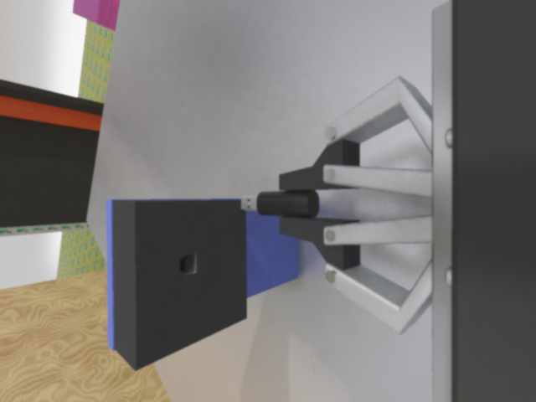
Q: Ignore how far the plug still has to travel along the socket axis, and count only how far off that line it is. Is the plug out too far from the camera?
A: Yes

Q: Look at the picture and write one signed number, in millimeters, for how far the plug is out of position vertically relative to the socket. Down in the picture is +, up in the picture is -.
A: -32 mm

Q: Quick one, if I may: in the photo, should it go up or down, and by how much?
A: Down, 32 mm

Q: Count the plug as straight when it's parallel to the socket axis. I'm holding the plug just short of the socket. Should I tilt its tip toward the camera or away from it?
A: Away from the camera.
